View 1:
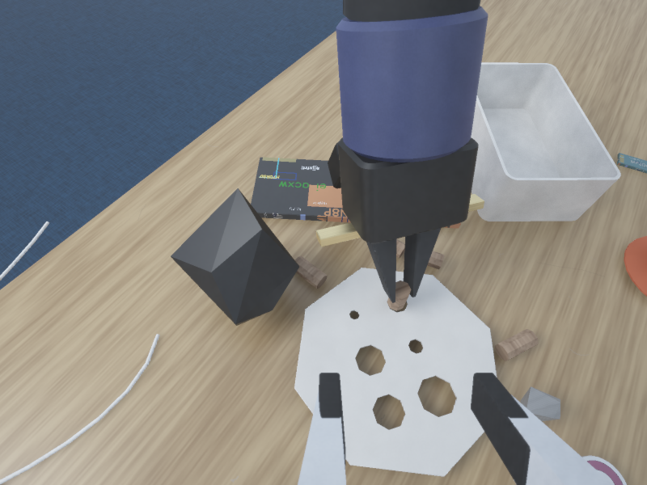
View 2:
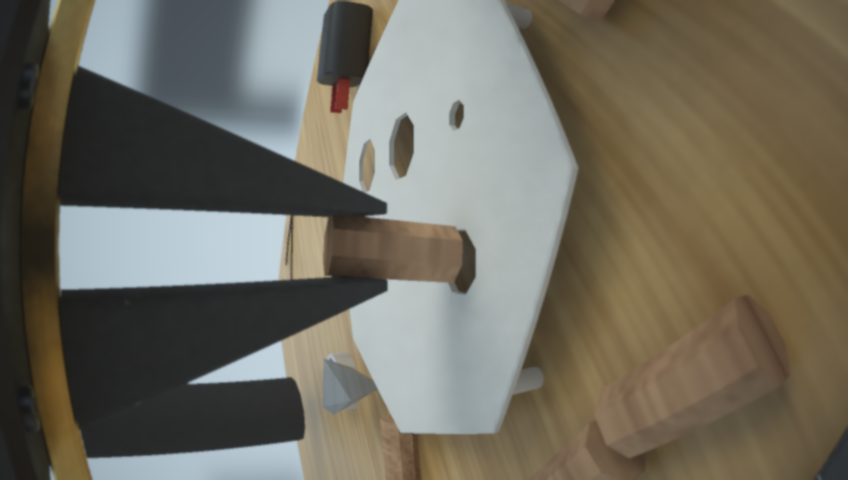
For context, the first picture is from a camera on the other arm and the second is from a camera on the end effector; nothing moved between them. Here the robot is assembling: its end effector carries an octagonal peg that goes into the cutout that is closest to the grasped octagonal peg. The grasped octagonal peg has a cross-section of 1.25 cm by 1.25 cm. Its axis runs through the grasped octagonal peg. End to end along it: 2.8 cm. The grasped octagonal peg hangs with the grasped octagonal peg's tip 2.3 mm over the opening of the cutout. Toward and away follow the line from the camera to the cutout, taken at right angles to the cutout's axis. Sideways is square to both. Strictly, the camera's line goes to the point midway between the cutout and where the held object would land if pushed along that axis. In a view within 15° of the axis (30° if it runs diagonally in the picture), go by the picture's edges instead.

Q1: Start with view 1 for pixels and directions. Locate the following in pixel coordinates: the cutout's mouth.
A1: (397, 302)
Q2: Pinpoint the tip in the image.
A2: (395, 302)
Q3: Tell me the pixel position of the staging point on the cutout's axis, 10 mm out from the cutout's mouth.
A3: (399, 297)
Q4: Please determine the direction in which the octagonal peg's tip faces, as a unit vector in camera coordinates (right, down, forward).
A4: [0.04, 0.46, 0.89]
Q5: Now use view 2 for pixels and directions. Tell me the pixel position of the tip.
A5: (449, 254)
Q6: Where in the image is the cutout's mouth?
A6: (458, 261)
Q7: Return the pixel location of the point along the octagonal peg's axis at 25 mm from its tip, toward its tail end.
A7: (340, 246)
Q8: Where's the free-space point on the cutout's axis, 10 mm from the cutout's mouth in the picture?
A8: (418, 263)
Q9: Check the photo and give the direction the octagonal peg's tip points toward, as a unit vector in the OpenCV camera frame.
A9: [0.93, 0.08, 0.36]
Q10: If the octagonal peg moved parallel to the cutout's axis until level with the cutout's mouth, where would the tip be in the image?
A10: (458, 254)
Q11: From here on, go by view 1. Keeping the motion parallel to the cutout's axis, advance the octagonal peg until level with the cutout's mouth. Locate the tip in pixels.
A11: (395, 303)
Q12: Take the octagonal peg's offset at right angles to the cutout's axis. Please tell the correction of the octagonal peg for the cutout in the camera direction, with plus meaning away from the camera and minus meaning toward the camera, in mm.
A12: +1 mm
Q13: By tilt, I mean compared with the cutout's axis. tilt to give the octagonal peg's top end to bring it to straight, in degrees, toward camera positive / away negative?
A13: -6.2°
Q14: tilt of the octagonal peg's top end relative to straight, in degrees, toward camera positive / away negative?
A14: +6.2°
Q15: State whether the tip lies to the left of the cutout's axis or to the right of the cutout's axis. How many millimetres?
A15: left, 1 mm
